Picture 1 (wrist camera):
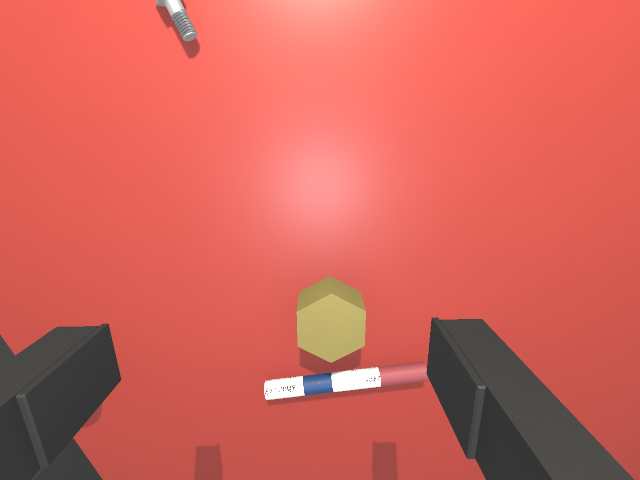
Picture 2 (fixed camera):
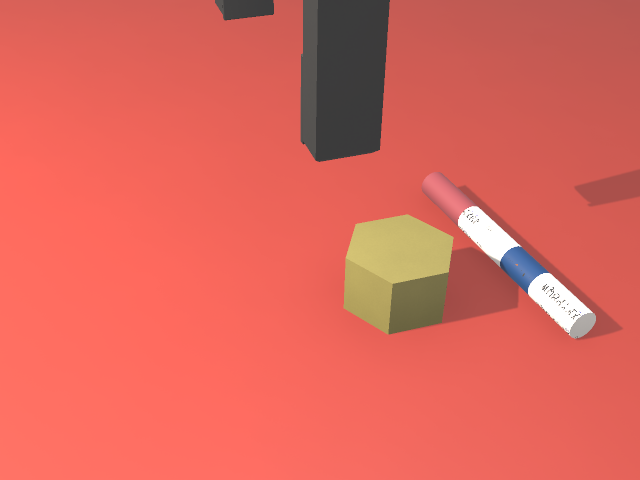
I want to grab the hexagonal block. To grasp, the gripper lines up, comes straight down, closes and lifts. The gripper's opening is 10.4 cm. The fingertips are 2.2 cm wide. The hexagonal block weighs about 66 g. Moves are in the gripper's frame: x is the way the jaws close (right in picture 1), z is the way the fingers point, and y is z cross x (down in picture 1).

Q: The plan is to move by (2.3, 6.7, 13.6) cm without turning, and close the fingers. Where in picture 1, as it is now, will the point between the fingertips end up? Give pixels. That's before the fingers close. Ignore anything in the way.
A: (329, 317)

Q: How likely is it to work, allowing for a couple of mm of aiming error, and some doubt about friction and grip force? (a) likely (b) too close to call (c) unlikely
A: a
